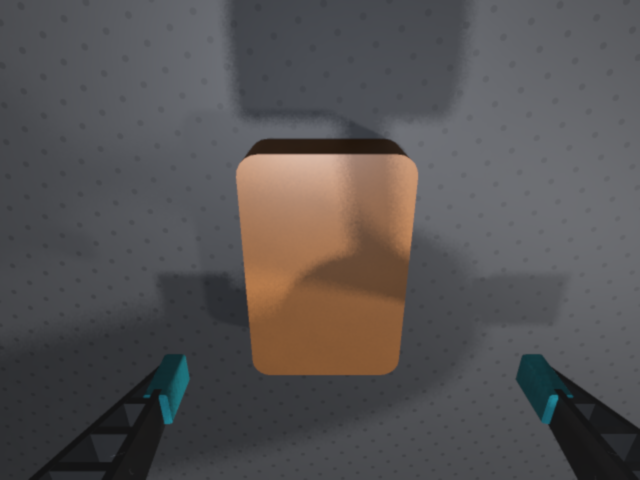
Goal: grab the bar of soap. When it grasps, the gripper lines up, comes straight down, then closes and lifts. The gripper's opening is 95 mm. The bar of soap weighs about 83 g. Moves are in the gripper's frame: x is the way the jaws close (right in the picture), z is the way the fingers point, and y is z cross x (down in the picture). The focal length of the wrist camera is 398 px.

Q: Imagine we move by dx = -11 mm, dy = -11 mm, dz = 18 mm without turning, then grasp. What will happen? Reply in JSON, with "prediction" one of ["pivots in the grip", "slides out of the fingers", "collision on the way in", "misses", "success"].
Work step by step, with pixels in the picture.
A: Open fingertips: (165, 298) and (465, 298)
Their height above the table: 30 mm
Way in: clear.
Between the pads: nothing. They close 6 mm short of it.
Answer: {"prediction": "misses"}

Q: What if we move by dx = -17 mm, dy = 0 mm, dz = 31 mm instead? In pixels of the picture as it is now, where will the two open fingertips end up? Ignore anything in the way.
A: (166, 304) and (431, 305)

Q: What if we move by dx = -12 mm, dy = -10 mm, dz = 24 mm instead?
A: (169, 293) and (455, 293)
